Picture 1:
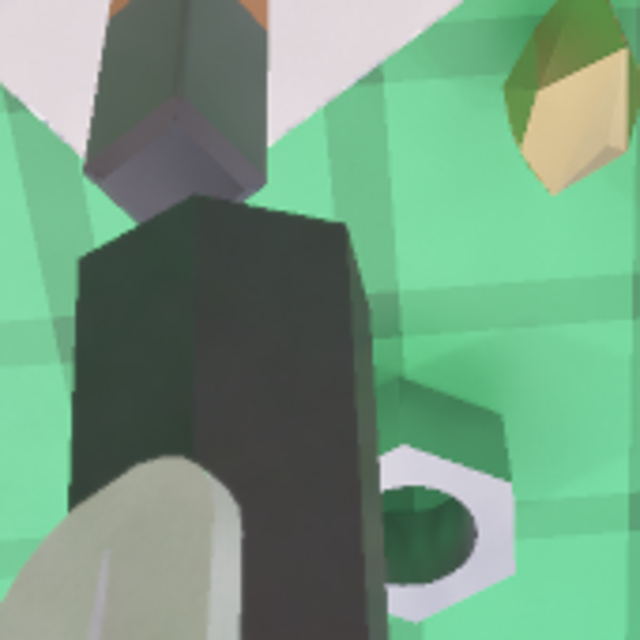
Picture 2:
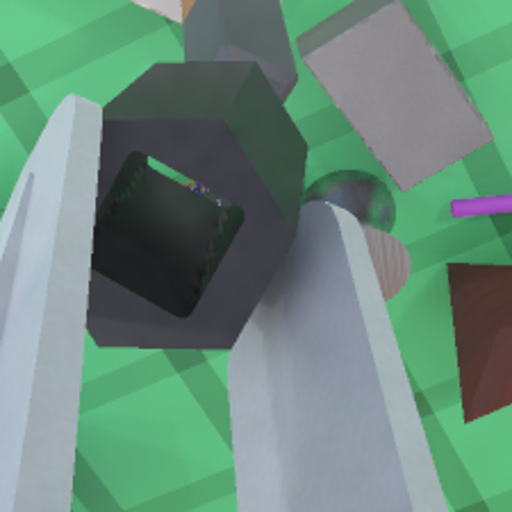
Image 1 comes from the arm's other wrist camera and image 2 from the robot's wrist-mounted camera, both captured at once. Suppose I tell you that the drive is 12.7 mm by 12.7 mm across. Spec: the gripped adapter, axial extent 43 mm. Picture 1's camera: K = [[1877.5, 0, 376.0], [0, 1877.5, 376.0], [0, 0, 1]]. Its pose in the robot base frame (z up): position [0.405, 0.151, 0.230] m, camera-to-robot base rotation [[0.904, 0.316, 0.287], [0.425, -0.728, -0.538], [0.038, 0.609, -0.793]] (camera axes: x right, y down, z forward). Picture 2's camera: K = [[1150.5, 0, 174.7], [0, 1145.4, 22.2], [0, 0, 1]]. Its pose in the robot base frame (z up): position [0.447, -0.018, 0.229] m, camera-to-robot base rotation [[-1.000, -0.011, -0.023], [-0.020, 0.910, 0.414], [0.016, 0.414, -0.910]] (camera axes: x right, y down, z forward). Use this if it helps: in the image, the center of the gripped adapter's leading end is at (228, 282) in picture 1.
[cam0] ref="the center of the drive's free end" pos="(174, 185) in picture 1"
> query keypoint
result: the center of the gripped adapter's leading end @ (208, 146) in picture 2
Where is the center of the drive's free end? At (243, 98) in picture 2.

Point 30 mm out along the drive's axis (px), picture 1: (156, 382)
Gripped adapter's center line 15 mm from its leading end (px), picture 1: (229, 429)
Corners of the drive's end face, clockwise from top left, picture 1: (93, 180), (177, 115), (254, 190), (171, 252)
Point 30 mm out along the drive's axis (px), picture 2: (260, 214)
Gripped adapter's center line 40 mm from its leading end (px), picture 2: (164, 226)
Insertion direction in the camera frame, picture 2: [-0.02, -0.41, 0.91]
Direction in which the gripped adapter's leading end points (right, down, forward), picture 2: [0.14, -0.10, 0.98]
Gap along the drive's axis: 13 mm
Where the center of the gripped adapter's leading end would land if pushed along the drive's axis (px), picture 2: (204, 100)
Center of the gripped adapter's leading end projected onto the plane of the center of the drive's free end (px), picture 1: (231, 203)
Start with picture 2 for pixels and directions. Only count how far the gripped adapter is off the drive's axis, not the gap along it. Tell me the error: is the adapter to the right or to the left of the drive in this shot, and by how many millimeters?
To the left, 6 millimeters
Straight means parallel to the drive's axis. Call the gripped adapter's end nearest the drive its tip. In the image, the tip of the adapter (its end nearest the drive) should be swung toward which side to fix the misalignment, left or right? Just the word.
left
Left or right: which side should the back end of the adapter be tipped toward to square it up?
Right
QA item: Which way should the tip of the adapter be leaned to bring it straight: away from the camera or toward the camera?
The tip should be leaned 20° toward the camera.
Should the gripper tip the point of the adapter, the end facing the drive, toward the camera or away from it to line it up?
Toward the camera
